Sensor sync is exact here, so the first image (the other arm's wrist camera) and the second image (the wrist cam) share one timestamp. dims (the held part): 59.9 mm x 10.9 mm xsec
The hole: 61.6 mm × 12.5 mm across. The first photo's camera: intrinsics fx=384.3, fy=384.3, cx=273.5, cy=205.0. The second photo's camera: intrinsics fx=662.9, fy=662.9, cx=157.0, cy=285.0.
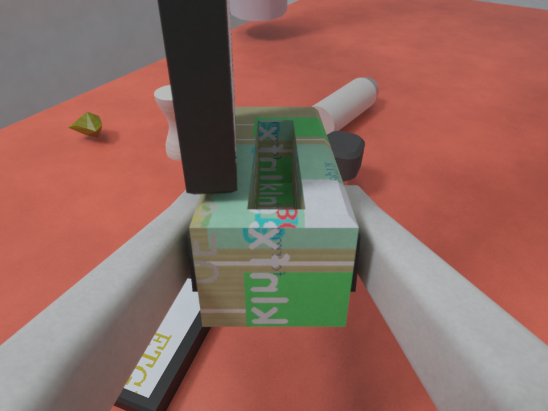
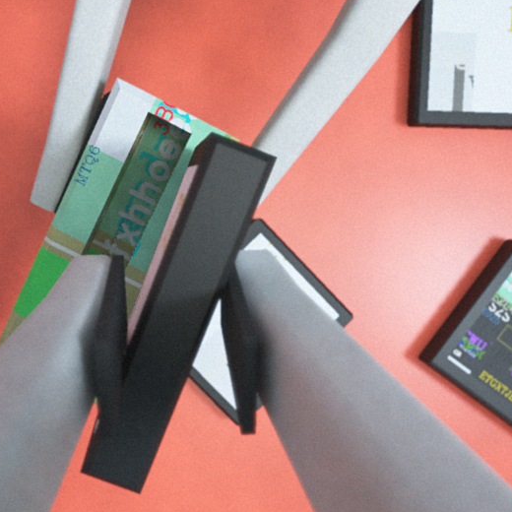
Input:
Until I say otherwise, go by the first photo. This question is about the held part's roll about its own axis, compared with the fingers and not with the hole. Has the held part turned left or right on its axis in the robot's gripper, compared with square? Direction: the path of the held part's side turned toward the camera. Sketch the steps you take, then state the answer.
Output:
Across its leading end, its midline runs from [202, 139] to [231, 137]
Square in the fingers, that would run from [202, 141] to [229, 135]
So it's rolled about 23° left
Answer: left
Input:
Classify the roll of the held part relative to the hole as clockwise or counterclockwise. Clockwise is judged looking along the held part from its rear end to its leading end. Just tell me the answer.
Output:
counterclockwise
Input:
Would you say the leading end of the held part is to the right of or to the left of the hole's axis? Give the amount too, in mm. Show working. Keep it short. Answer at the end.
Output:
Leading end at [216, 138], hole at [275, 153]
Gap along the axis ≈ 4.2 mm
Pushed straight in, it lands at [217, 152]
Its miss has a component of 57.9 px left
Scale that way ≈ 3.52 px/mm
Offset = 57.9 / 3.52 = 16.4 mm
Answer: left, 16.4 mm
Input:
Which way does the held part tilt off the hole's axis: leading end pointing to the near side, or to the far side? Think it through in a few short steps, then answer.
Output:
If it were straight, the held part would be seen about 70° from end-on
It's seen about 65° from end-on
Its rear end leans 70 - 65 = 5° to the near side, so its leading end points to the far side
Answer: far side
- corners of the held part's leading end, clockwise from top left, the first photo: [207, 103], [231, 102], [231, 192], [194, 194]
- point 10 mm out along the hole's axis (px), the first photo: [275, 119]
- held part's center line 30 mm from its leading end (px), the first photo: [206, 21]
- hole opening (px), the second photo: [118, 229]
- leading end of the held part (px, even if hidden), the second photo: [172, 263]
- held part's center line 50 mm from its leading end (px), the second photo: [173, 300]
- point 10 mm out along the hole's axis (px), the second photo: [114, 235]
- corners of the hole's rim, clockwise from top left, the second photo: [148, 111], [192, 133], [92, 337], [51, 317]
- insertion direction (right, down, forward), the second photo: [0.05, -0.24, 0.97]
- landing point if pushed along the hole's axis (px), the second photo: [172, 260]
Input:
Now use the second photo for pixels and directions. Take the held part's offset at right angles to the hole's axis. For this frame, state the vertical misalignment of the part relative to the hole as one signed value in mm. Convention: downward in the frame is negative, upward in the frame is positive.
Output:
-8.3 mm
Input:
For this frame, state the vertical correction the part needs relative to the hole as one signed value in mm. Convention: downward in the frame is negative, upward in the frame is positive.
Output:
+8.3 mm
